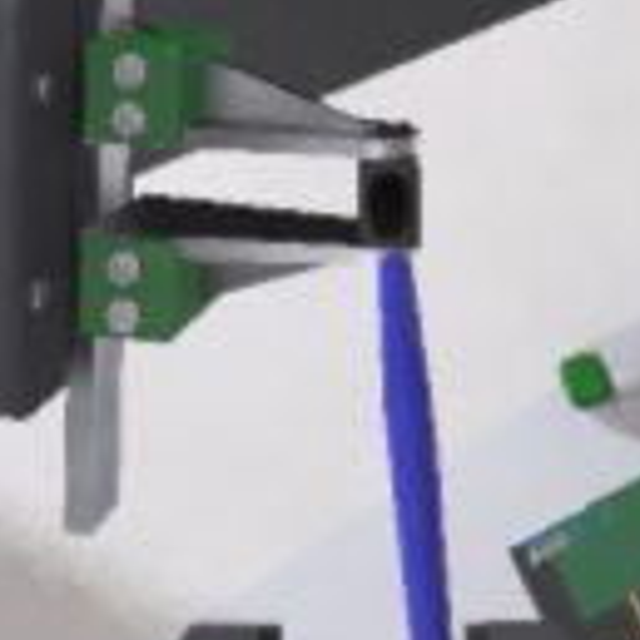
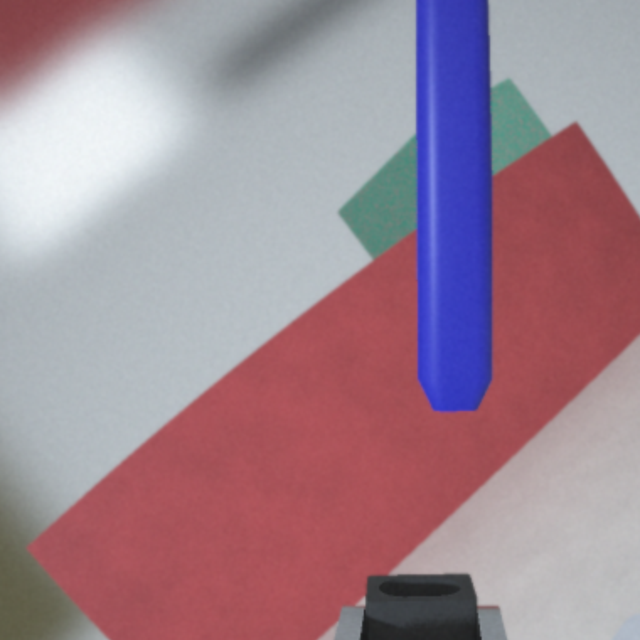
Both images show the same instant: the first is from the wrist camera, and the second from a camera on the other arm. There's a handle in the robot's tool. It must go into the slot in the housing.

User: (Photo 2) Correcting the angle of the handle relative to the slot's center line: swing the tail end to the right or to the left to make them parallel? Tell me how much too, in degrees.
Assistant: 0 deg
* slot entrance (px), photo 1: (389, 206)
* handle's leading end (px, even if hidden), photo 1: (395, 277)
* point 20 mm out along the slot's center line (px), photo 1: (393, 238)
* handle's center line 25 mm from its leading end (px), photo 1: (401, 333)
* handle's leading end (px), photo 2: (455, 409)
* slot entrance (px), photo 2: (420, 587)
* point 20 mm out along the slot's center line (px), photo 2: (419, 440)
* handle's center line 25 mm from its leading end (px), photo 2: (454, 214)
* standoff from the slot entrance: 23.8 mm
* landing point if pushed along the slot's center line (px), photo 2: (454, 585)
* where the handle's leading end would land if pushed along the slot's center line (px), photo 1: (391, 234)
